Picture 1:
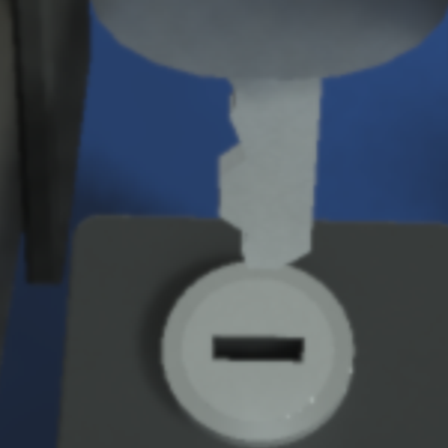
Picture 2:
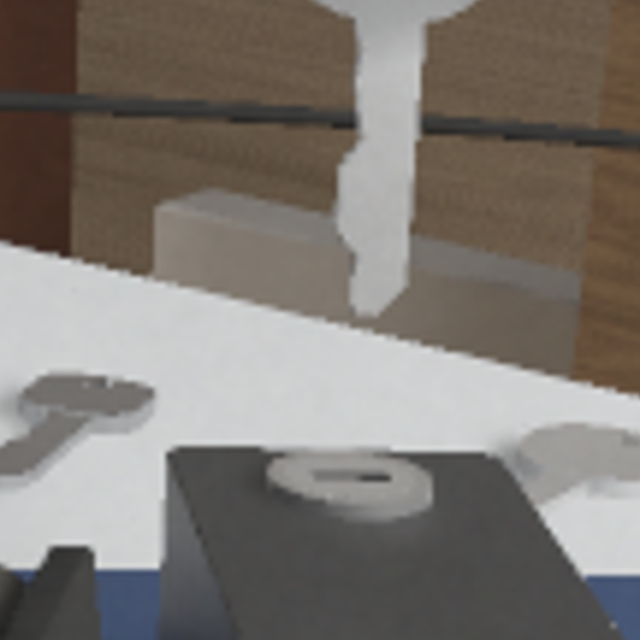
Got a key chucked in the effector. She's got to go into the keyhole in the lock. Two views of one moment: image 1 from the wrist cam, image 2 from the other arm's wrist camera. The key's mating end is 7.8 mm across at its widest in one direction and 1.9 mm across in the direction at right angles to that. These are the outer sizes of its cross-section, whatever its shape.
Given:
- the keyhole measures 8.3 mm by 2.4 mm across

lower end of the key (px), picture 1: [262, 259]
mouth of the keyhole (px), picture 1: [257, 348]
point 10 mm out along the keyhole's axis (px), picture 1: [258, 304]
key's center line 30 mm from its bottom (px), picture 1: [268, 60]
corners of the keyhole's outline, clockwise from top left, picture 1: [212, 335], [304, 337], [303, 362], [211, 360]
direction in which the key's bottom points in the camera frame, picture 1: [-0.01, 0.60, 0.80]
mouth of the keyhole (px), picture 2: [351, 476]
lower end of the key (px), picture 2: [364, 313]
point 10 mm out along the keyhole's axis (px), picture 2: [357, 386]
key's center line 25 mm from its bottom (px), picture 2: [381, 68]
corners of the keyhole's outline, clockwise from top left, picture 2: [309, 471], [387, 473], [392, 481], [313, 479]
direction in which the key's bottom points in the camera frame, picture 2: [-0.11, 0.93, 0.35]
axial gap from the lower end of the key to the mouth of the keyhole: 17.6 mm
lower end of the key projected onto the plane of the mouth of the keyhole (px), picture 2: [351, 474]
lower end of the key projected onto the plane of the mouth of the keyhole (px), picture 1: [260, 341]
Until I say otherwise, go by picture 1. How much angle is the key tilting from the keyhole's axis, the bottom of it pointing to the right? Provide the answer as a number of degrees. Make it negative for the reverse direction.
0
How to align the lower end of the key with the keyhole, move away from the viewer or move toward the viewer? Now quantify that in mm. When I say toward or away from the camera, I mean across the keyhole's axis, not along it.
toward, 0.7 mm
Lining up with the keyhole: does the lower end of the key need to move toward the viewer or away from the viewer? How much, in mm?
toward, 0.7 mm
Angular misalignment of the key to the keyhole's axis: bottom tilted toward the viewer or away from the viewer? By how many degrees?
toward, 4°
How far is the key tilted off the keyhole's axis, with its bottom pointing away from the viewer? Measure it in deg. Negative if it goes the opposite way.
-4
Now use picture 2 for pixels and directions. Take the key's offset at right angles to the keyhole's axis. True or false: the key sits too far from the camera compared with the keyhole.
True
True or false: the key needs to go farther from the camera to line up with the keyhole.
False
